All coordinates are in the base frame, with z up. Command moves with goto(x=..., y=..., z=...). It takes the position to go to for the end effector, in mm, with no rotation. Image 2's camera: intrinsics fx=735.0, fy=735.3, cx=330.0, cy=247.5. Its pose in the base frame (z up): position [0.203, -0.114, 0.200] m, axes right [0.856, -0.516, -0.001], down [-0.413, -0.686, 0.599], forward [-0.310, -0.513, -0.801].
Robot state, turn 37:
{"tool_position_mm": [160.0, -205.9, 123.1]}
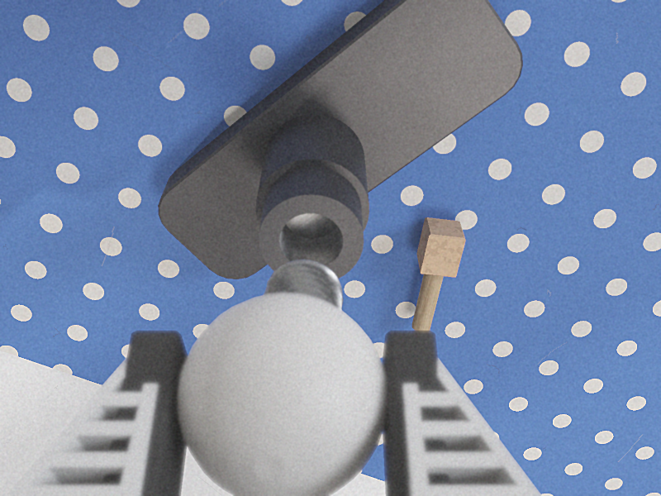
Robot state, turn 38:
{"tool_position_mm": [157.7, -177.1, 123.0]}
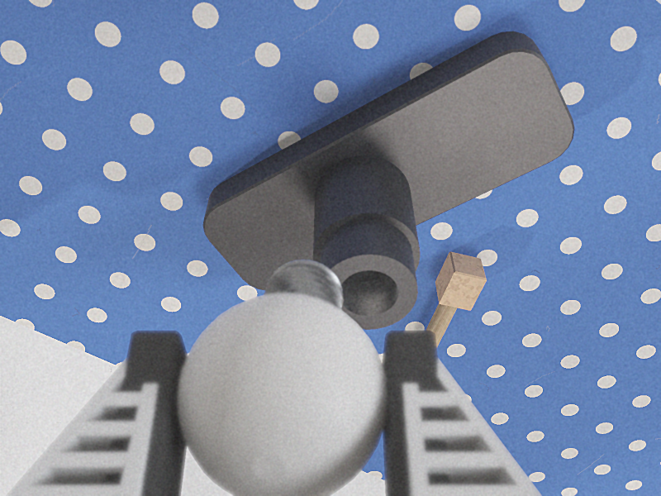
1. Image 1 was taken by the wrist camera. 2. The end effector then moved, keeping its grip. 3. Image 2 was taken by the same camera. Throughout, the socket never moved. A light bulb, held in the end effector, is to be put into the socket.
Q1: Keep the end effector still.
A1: goto(x=157.7, y=-177.1, z=123.0)
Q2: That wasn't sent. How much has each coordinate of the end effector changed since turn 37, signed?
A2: [-2.3, 28.8, -0.1]
